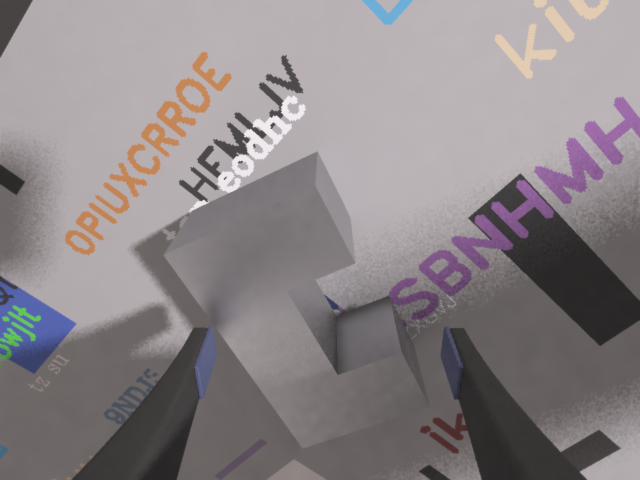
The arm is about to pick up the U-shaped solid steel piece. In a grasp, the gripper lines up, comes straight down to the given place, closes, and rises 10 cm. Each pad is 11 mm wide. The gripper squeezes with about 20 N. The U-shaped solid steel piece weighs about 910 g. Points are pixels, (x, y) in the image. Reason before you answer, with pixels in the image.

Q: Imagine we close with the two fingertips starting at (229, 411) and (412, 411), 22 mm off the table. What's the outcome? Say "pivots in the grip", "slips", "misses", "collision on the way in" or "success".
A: Way in: clear.
The fingers overlap it by 11 mm from their tips.
They meet a corner or a slope.
That's too steep for friction to hold.
Answer: slips
